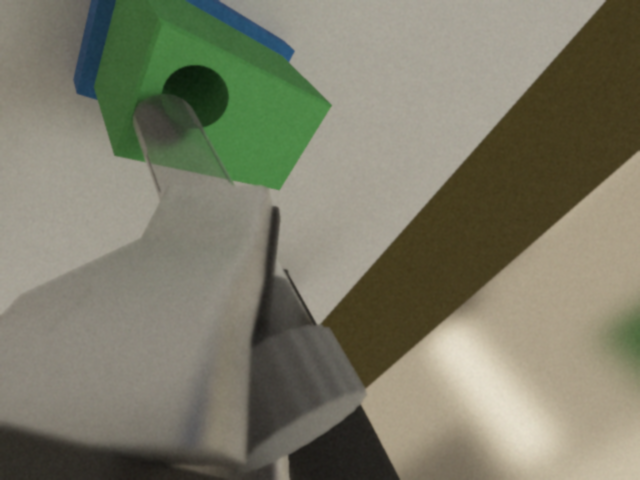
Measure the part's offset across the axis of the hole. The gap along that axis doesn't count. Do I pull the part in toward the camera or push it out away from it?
Pull it in toward the camera, 3.0 mm.
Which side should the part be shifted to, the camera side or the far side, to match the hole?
The camera side, 3.0 mm.
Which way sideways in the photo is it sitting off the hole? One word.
left
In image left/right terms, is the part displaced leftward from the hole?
Yes
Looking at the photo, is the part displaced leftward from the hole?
Yes
